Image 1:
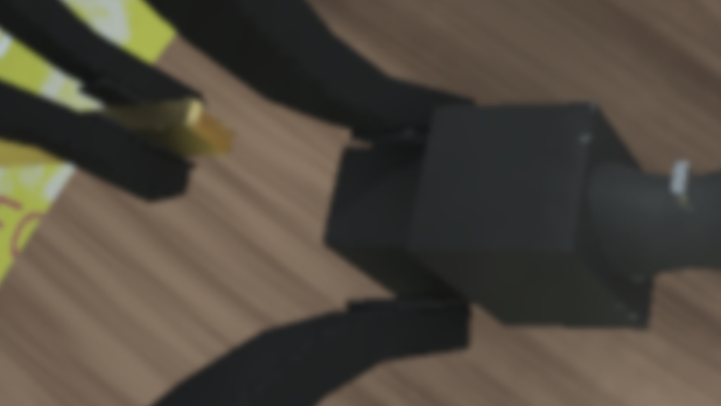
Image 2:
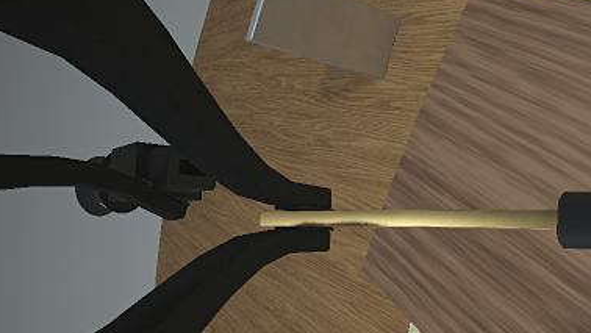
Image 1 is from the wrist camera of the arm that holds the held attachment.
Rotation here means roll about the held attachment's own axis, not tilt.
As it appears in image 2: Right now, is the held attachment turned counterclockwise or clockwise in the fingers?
counterclockwise

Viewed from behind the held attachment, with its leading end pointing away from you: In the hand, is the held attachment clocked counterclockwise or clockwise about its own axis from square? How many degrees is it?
clockwise, 19.7°

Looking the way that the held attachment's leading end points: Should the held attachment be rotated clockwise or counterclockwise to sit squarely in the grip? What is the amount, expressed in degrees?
counterclockwise, 19.7°
